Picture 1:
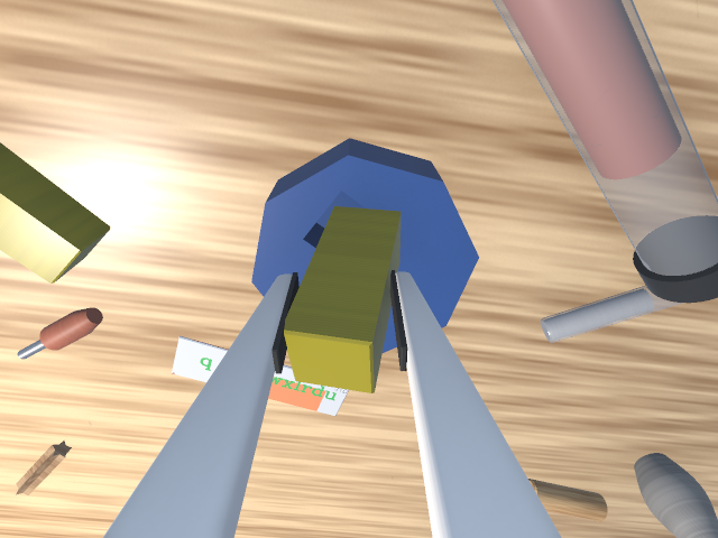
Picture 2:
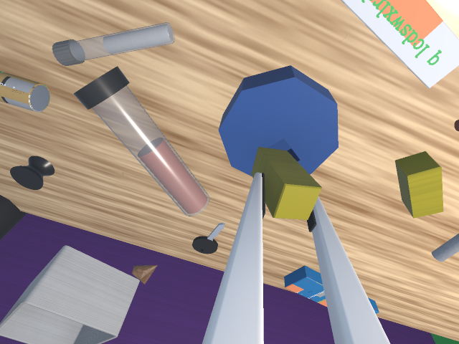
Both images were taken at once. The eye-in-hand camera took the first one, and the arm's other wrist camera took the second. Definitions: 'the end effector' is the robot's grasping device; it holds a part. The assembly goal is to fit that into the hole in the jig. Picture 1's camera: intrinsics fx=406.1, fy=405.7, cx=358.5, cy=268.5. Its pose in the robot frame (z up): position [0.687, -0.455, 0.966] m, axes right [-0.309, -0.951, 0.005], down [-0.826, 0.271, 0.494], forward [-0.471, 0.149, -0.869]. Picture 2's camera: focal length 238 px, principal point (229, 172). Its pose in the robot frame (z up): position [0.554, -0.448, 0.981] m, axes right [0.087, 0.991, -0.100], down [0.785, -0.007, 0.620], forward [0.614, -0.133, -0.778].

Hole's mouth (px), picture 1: (347, 234)
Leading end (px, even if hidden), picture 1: (368, 234)
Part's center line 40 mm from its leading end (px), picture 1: (333, 350)
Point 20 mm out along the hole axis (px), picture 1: (346, 267)
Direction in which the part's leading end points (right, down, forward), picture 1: [0.20, -0.67, 0.71]
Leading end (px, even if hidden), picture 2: (268, 162)
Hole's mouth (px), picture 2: (278, 157)
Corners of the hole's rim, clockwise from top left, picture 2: (257, 153), (284, 138), (300, 160), (273, 173)
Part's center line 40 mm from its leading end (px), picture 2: (294, 199)
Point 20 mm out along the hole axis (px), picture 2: (280, 177)
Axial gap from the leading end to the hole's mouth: 4.8 mm
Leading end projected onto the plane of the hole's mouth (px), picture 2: (268, 157)
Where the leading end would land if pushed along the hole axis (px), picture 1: (368, 227)
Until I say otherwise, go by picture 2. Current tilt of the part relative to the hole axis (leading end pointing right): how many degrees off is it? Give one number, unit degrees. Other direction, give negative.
-16
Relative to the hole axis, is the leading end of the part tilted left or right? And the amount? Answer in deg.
Left, 16°
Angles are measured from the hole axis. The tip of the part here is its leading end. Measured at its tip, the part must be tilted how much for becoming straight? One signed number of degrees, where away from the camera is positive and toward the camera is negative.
-8°
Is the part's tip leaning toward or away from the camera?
It's leaning away from the camera.
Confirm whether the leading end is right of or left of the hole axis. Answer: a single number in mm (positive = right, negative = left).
-6.3
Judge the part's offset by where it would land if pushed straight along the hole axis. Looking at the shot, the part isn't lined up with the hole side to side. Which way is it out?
Left
